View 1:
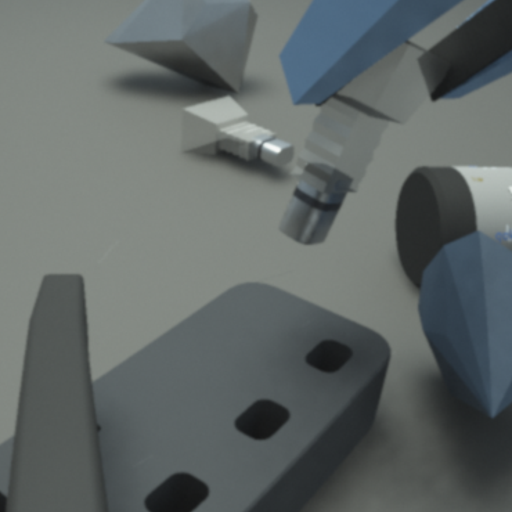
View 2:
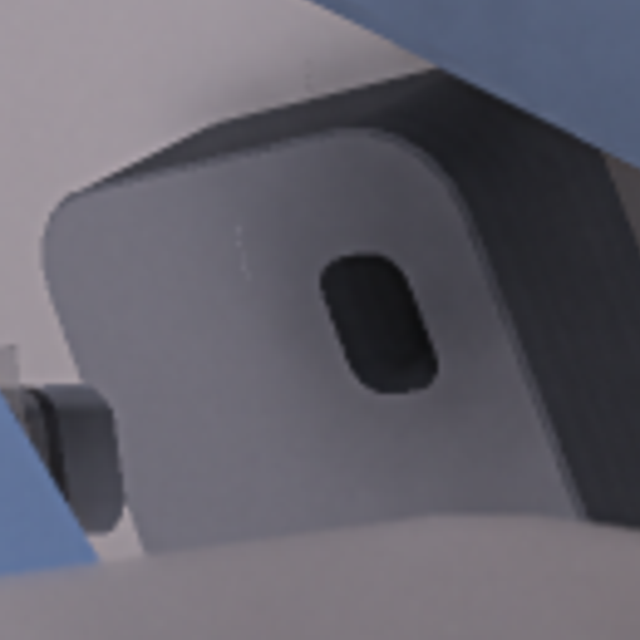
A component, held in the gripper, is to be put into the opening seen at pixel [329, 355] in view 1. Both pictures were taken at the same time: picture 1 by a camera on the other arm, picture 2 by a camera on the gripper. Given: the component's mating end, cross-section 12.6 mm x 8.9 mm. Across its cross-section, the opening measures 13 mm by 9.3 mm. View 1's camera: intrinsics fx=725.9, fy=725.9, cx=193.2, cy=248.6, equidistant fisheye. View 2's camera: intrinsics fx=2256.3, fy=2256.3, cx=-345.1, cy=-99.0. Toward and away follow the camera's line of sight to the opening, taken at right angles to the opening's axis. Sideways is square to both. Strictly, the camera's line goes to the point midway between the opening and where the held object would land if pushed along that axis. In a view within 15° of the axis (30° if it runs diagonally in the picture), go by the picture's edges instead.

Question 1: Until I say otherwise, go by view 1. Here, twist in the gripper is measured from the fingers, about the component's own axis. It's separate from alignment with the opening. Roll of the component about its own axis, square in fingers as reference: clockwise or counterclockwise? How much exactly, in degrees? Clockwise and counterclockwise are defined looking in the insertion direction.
25 degrees counterclockwise
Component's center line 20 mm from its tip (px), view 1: (336, 157)
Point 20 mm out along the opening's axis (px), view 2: (253, 404)
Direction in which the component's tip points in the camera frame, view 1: [-0.36, 0.86, 0.35]
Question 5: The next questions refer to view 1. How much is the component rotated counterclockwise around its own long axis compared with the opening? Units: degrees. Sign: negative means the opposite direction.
-2
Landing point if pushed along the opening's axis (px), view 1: (287, 336)
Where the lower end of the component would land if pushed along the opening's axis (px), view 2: (268, 342)
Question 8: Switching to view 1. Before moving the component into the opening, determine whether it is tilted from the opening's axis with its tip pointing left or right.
Left
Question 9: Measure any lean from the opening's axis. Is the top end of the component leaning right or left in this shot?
Right.
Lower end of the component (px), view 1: (301, 235)
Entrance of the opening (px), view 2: (378, 323)
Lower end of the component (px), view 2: (77, 461)
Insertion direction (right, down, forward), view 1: [-0.04, 0.86, 0.51]
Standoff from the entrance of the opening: 29.5 mm
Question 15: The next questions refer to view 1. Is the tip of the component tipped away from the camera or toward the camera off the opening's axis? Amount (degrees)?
12 degrees toward
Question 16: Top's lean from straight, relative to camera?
12° away from the camera.
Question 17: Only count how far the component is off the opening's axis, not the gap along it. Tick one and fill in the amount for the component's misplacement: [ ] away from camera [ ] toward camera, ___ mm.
Away from camera, 5.2 mm
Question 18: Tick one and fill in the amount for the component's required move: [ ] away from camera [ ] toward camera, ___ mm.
Toward camera, 5.2 mm
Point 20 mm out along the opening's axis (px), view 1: (341, 288)
